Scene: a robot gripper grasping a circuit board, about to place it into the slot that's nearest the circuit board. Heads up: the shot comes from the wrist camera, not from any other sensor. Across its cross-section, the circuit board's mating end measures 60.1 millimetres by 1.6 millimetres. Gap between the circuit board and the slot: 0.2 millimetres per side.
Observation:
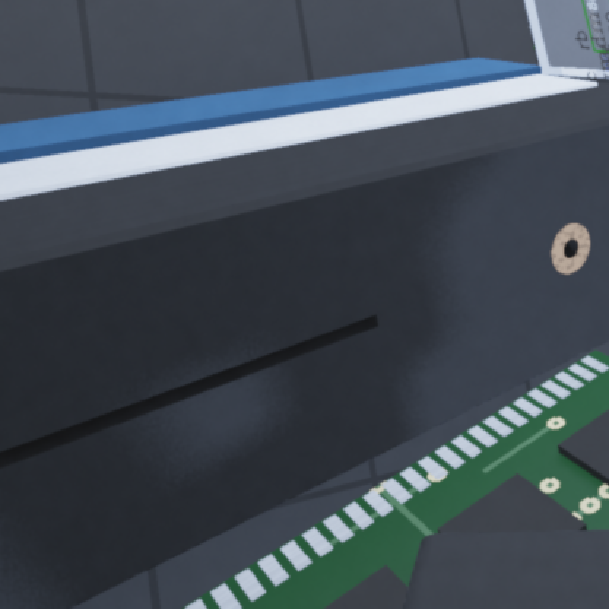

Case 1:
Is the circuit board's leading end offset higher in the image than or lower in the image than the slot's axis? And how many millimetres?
3.0 mm higher
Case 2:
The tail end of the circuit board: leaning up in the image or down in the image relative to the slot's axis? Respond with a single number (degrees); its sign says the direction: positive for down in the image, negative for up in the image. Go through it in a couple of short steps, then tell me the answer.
Leading end at (368, 497)
10 mm back along its center line: (426, 553)
If it were straight, that would be at (425, 549)
The difference has a component of 4.8 px down in the image
At about 9.25 px/mm, that's 4.8 / 9.25 = 0.5 mm
Its tail end leans asin(0.5 / 10) = 3° that way, so its leading end points up in the image
=> +3
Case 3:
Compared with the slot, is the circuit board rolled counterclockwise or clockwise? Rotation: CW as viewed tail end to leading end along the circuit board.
Counterclockwise
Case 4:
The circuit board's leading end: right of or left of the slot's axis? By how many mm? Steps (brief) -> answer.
Leading end at (368, 497), slot at (155, 402)
Gap along the axis ≈ 39.4 mm
Pushed straight in, it lands at (214, 360)
Its miss has a component of 67.7 px right
Scale that way ≈ 9.02 px/mm
Offset = 67.7 / 9.02 = 7.5 mm
=> 7.5 mm right
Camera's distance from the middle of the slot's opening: 11.2 cm
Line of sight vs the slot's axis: 28°
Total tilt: 3°
